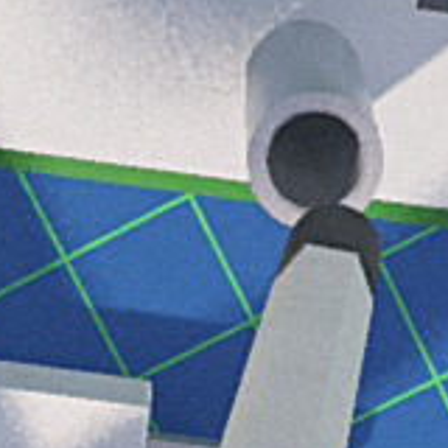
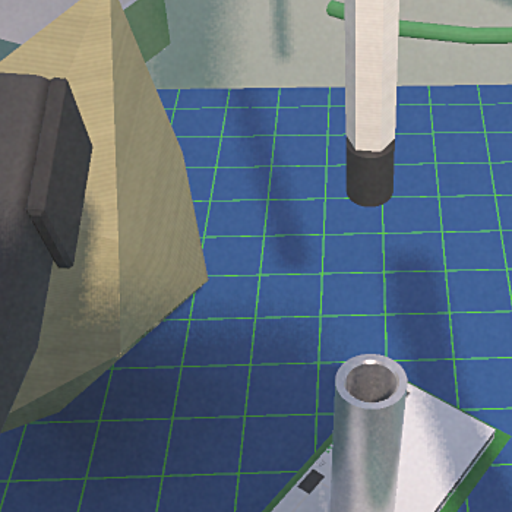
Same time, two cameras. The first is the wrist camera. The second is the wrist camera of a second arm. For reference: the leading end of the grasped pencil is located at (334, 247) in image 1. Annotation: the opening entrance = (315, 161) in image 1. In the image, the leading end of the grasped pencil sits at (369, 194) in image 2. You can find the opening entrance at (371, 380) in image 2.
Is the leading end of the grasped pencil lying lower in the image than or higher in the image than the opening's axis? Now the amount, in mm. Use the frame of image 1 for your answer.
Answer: 3 mm higher
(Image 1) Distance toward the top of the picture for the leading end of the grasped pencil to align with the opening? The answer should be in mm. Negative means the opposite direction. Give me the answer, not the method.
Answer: -3
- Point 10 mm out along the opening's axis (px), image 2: (374, 342)
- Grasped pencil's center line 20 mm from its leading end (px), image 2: (370, 97)
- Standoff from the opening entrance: 42 mm
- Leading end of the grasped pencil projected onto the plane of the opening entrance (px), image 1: (316, 133)
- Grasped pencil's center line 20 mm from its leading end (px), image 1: (315, 321)
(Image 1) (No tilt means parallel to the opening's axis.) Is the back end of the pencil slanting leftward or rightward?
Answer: It slants leftward.
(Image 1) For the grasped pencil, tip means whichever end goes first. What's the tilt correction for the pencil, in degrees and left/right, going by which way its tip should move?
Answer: 6.0° left
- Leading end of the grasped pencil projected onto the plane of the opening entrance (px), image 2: (358, 375)
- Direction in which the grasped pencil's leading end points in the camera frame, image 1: [0.11, -0.46, 0.88]
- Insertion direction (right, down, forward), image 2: [-0.09, 0.78, 0.62]
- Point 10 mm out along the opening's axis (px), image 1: (318, 186)
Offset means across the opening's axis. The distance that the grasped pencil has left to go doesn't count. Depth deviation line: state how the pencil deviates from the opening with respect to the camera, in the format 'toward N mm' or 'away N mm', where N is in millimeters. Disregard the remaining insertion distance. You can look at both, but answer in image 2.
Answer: away 1 mm
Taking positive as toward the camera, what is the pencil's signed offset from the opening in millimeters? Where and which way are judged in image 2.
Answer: -1 mm
